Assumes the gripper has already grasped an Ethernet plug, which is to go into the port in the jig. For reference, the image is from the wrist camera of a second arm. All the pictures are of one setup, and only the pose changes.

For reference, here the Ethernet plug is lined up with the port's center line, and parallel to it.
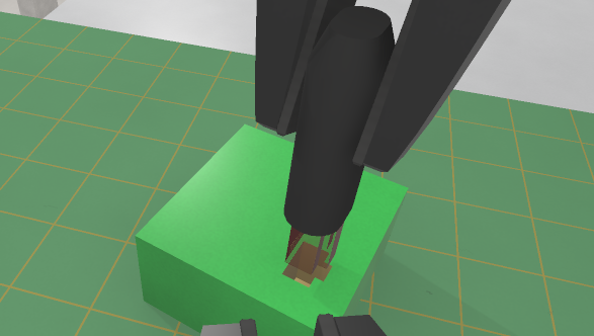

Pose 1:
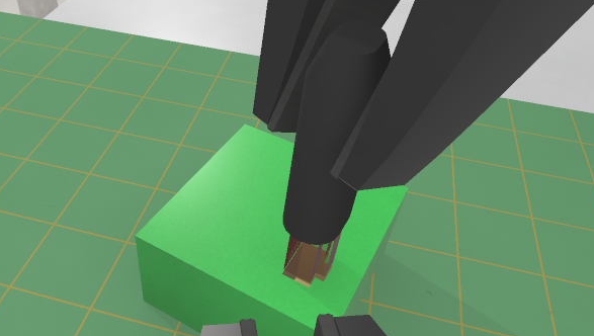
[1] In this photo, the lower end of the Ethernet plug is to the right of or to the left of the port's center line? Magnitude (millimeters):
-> 0 mm

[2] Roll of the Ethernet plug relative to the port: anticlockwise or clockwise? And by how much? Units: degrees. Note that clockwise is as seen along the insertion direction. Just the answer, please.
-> 0.0 deg

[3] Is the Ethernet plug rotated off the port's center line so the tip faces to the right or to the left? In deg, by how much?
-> 0.0 deg

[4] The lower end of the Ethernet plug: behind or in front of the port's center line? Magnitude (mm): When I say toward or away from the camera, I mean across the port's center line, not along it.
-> 0 mm
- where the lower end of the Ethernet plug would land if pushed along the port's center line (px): (306, 263)

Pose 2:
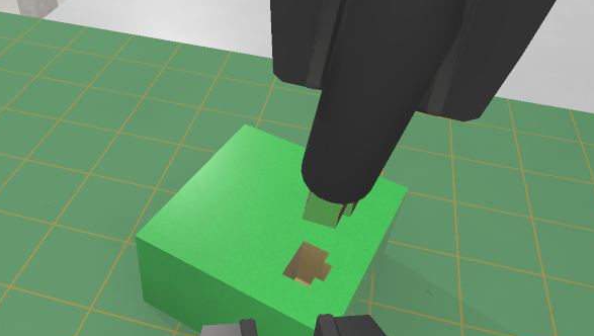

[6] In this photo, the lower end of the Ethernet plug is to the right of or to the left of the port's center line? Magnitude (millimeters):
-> right, 1 mm

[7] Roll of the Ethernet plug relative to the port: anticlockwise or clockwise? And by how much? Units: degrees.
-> anticlockwise, 14.0 deg

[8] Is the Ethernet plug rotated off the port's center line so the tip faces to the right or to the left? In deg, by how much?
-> left, 4.1 deg

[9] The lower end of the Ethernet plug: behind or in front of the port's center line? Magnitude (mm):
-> in front, 4 mm
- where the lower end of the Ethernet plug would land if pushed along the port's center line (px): (306, 277)

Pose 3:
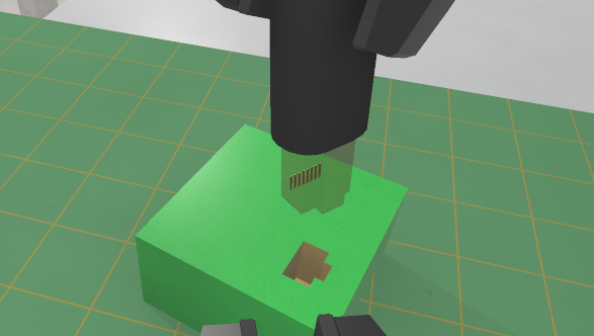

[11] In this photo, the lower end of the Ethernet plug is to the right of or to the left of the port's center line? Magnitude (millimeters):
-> left, 1 mm

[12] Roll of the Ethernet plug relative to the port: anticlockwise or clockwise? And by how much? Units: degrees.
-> clockwise, 28.6 deg

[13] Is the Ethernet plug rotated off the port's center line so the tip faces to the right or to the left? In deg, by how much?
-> right, 6.4 deg

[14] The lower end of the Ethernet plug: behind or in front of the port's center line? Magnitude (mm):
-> in front, 5 mm
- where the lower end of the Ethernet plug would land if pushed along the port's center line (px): (297, 276)
